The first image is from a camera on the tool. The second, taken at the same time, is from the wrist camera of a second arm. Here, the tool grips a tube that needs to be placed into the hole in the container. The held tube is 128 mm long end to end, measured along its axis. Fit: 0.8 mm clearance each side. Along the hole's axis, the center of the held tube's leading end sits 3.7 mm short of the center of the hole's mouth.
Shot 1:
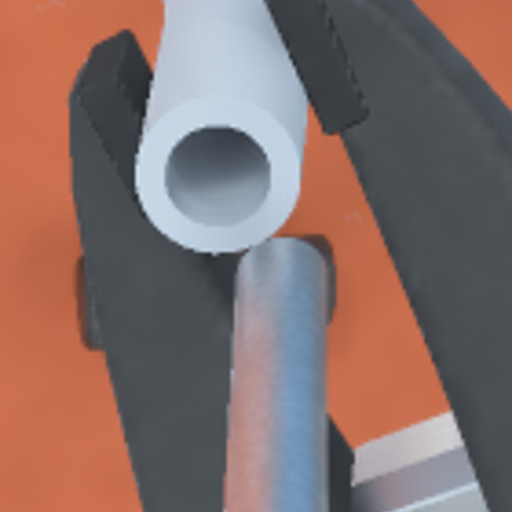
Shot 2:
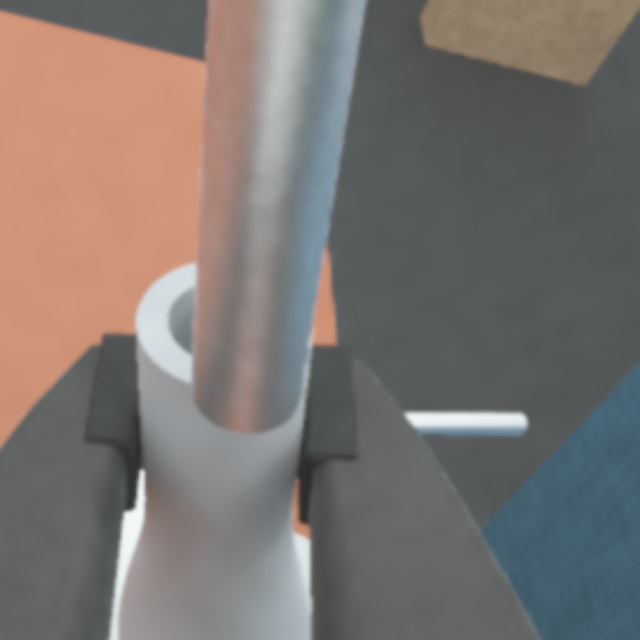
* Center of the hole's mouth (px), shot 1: [217, 177]
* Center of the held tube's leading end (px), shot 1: [281, 278]
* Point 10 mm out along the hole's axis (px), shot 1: [209, 229]
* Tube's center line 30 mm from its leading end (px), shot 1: [276, 455]
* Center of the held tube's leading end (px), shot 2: [245, 388]
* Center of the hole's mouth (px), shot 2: [224, 320]
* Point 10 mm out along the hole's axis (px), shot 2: [226, 248]
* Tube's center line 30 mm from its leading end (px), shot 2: [272, 133]
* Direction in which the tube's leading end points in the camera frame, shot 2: [0.03, 0.70, 0.71]
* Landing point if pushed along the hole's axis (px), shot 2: [244, 414]
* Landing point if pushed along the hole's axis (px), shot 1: [283, 259]

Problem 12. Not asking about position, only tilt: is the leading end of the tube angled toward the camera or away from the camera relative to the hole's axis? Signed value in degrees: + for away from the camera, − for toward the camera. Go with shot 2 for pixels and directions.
2

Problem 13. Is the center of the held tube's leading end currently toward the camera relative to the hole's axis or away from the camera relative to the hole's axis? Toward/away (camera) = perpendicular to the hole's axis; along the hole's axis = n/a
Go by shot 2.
Toward

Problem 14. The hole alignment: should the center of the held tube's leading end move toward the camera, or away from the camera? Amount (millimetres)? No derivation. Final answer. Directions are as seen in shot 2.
Away, 12 mm

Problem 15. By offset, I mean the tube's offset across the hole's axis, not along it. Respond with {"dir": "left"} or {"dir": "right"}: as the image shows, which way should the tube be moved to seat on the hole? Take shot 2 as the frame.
{"dir": "left"}

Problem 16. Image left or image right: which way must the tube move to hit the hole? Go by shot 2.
Image left

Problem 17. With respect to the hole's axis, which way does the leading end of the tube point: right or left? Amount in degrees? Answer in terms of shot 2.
Left, 2 degrees

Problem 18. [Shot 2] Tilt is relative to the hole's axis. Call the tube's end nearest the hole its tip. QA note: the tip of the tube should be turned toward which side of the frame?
Right

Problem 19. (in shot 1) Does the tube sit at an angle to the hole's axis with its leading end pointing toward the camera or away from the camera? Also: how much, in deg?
Toward, 1 degree

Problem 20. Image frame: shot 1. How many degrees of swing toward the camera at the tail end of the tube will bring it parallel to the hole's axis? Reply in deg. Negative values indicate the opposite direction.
1
